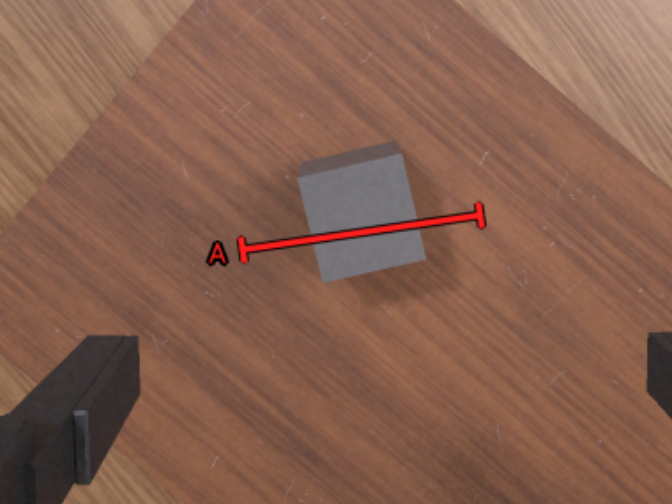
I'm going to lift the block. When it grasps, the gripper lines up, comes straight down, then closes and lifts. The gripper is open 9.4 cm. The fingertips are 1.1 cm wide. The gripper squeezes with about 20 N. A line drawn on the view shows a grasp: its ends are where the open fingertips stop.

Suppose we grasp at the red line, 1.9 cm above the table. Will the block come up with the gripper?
Yes.
